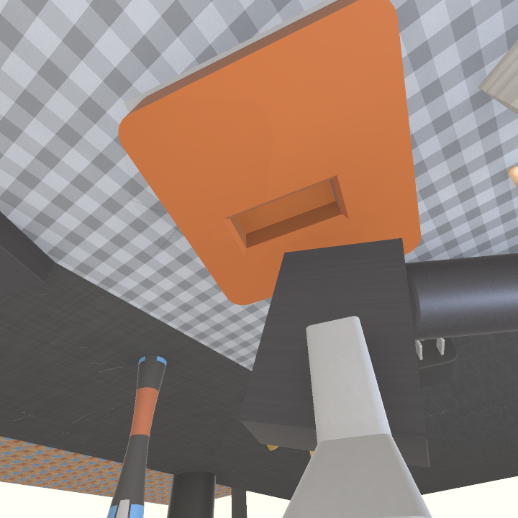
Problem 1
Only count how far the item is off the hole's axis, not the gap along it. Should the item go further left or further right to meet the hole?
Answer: left
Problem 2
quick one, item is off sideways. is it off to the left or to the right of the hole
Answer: to the right
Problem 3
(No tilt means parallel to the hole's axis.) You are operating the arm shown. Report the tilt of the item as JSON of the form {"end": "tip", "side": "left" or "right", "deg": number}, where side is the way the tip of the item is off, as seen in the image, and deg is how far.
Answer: {"end": "tip", "side": "right", "deg": 17}
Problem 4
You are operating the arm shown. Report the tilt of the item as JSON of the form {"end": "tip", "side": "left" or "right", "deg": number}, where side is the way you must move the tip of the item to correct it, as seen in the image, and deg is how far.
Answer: {"end": "tip", "side": "left", "deg": 17}
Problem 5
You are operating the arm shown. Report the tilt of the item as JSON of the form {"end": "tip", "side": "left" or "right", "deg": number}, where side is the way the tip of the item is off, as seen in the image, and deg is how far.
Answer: {"end": "tip", "side": "right", "deg": 17}
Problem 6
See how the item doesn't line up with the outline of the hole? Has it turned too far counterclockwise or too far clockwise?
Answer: clockwise
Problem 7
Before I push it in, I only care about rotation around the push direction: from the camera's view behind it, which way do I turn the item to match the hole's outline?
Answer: Counterclockwise
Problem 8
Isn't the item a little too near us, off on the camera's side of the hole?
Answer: No
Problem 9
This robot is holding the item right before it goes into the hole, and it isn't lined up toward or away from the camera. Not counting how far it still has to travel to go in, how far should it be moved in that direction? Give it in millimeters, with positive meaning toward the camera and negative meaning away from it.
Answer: +10.7 mm
